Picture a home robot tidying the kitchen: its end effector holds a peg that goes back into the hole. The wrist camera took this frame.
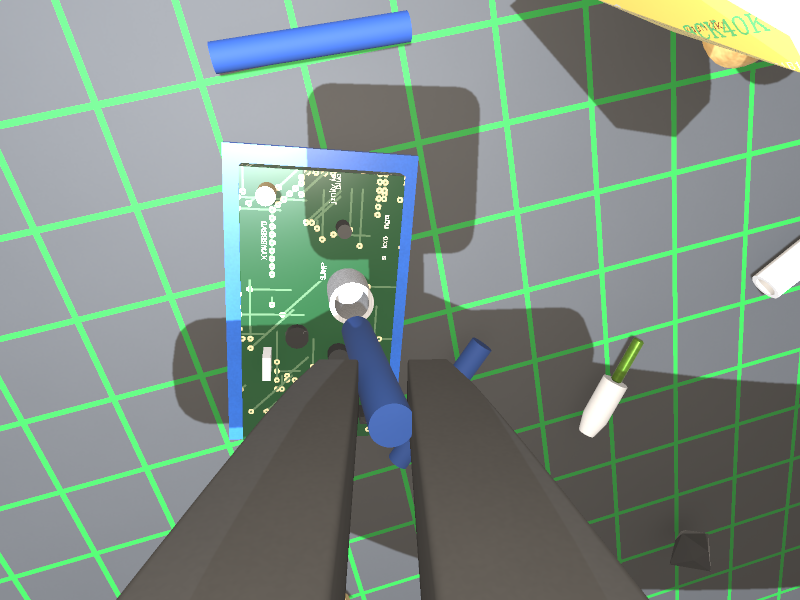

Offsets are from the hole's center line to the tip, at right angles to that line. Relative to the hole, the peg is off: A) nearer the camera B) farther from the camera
B
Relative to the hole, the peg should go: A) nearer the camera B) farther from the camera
A
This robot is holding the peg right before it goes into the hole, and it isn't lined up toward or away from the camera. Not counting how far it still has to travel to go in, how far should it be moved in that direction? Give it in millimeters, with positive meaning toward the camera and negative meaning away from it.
+4 mm
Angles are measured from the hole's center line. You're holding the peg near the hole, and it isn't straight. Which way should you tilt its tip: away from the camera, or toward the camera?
toward
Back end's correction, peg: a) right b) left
b
